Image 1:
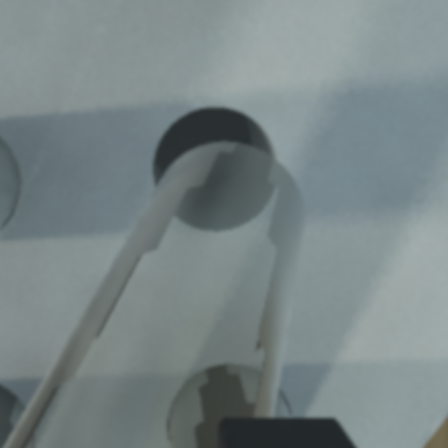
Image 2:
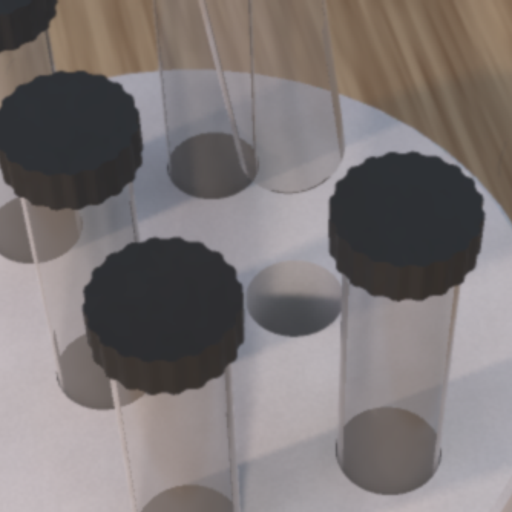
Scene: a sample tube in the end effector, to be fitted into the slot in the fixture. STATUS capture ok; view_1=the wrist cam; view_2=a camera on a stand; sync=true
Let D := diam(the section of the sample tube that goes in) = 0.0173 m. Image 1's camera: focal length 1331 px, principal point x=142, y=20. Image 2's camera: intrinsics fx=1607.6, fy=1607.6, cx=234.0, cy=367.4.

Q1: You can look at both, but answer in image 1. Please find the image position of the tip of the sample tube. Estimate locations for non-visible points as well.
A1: x=229, y=214
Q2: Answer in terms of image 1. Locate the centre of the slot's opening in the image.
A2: x=215, y=169
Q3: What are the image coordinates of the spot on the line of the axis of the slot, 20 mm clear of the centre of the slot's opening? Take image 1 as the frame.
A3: x=224, y=186
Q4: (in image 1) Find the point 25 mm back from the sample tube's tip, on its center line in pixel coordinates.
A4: x=201, y=291
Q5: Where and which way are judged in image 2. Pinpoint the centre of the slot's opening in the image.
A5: x=294, y=297
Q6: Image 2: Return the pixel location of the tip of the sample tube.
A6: x=292, y=150
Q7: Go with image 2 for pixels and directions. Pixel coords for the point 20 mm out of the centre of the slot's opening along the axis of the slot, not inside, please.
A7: x=294, y=224
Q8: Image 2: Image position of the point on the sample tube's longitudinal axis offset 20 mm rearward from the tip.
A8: x=278, y=79
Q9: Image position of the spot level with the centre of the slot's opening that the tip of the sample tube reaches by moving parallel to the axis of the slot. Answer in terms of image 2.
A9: x=293, y=302
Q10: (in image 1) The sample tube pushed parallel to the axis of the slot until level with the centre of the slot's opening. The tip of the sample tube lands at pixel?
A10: x=211, y=175
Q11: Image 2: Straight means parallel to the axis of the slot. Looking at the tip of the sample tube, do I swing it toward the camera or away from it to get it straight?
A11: Toward
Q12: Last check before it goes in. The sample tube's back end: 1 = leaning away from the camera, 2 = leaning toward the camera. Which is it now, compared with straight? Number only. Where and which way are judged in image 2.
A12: 2
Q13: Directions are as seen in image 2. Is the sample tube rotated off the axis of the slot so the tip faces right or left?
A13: Right
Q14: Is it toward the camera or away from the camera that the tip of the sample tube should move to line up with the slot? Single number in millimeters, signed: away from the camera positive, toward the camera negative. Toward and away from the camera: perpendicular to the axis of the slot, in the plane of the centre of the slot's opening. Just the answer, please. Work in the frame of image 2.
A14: 1.0
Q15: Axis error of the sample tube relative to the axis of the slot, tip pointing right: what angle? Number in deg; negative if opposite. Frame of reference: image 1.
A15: 9.8
